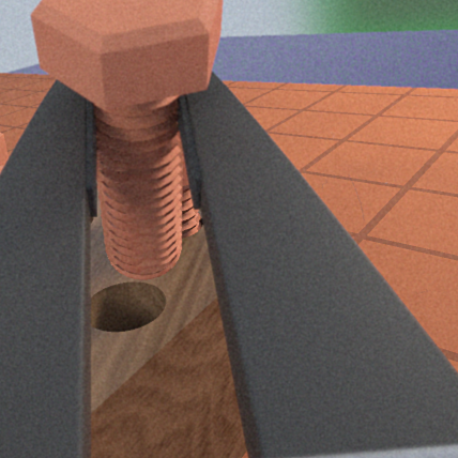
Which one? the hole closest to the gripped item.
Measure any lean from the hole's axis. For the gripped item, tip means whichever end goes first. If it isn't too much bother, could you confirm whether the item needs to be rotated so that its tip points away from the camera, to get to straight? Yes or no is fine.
No
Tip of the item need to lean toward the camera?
Yes
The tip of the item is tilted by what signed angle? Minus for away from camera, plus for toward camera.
-27.2°
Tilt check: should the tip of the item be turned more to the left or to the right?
right
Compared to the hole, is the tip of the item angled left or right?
Left.
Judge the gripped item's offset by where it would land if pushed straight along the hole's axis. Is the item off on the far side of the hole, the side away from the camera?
Yes
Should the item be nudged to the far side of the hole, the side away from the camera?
No
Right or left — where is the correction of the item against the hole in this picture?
Left
